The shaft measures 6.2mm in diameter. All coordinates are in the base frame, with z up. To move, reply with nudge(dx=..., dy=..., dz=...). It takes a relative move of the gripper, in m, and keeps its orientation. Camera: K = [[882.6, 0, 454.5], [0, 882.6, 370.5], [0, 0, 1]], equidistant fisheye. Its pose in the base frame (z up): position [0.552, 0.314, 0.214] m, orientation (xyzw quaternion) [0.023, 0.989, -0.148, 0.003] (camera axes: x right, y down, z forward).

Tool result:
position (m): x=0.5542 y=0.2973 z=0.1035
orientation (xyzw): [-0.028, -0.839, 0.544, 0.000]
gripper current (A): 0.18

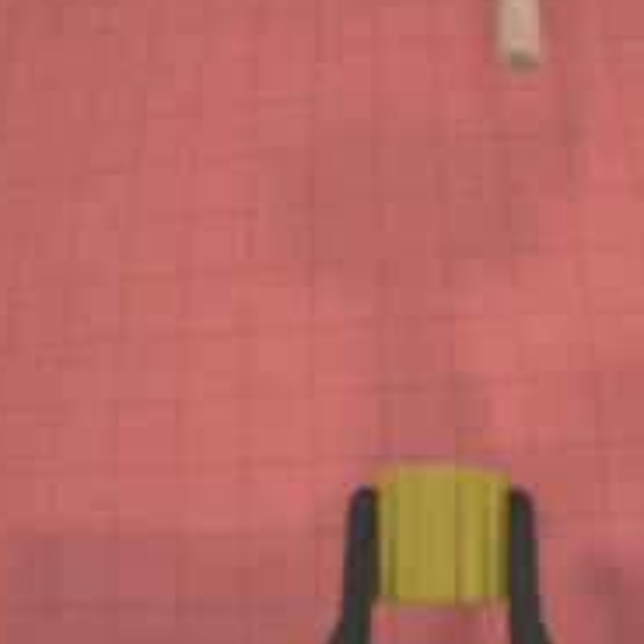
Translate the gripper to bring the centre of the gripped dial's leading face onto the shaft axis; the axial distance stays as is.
nudge(dx=-0.0111, dy=0.0005, dz=0.0041)
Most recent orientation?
[-0.028, -0.839, 0.544, 0.000]
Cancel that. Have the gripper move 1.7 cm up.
nudge(dx=0.0000, dy=0.0000, dz=0.0170)
